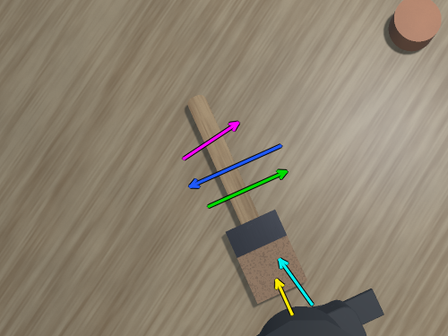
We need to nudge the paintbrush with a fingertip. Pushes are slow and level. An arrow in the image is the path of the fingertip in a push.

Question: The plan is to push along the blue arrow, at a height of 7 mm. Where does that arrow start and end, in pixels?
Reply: From [280, 145] to [190, 186]

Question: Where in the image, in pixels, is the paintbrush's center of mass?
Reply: [248, 215]

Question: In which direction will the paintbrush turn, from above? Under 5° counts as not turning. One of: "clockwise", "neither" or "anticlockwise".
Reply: anticlockwise
